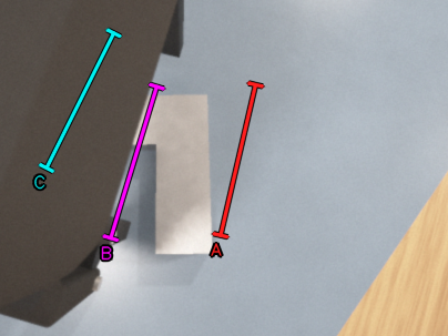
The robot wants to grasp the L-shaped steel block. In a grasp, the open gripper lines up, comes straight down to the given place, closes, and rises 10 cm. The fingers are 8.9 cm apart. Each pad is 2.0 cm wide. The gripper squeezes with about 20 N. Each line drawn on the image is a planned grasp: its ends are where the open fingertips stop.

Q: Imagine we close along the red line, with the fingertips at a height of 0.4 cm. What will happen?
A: A finger hits the L-shaped steel block on the way in.
